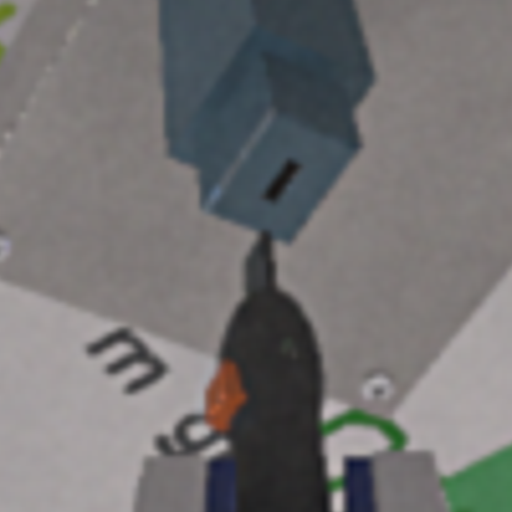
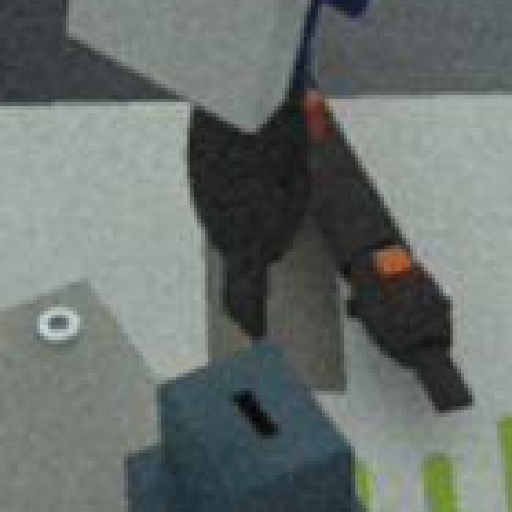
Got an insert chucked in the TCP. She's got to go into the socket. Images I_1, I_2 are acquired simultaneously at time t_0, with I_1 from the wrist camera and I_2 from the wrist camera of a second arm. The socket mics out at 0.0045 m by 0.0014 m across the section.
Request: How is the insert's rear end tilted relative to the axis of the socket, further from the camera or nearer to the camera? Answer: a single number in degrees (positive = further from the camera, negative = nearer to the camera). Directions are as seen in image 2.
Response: 1
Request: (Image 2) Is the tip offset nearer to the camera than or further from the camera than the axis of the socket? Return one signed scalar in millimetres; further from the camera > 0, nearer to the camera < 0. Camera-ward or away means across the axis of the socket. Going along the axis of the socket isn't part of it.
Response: 4
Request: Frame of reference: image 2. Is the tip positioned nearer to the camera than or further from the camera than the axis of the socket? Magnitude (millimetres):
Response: 4 mm further
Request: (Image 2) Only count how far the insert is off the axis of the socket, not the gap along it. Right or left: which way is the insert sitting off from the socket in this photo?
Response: left
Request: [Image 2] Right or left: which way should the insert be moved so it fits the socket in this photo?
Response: right
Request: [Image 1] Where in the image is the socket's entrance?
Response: (281, 181)
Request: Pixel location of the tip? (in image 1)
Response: (256, 247)
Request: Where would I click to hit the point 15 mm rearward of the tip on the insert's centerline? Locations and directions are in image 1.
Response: (269, 380)
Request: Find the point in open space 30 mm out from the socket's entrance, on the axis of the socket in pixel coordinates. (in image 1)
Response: (328, 457)
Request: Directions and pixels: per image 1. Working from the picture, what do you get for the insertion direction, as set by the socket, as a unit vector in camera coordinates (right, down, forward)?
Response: [-0.12, -0.45, 0.88]
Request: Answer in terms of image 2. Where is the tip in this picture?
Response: (243, 324)
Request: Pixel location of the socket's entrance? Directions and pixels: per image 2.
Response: (255, 413)
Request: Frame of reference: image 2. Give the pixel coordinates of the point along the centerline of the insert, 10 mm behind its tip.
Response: (247, 219)
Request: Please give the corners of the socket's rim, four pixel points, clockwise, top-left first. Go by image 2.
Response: (231, 396), (248, 389), (279, 431), (262, 438)
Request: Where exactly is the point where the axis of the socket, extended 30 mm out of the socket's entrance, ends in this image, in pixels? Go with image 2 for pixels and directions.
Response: (256, 90)
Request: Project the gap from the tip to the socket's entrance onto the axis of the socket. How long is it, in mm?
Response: 5 mm
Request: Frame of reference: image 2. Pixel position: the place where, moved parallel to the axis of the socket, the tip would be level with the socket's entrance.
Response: (243, 376)
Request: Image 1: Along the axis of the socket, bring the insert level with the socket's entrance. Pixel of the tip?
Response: (251, 206)
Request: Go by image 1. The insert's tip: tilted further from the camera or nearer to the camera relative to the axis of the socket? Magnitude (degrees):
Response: 1° further
